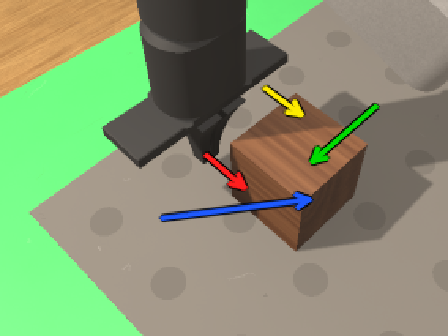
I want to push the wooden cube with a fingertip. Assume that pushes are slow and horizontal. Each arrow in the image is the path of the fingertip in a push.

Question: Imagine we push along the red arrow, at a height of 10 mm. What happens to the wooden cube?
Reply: It slides, and turns counterclockwise by about 15° (seen from above).
